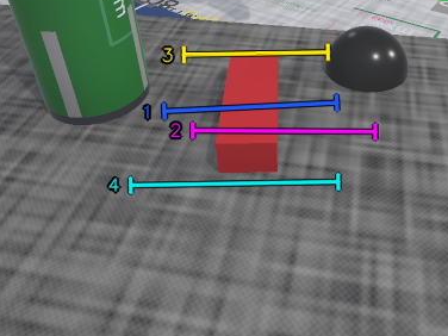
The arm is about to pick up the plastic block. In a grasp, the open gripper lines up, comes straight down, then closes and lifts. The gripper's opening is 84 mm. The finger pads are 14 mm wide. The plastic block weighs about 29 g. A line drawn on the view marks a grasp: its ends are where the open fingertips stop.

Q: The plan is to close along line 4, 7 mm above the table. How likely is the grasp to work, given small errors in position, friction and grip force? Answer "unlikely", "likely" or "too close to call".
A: unlikely
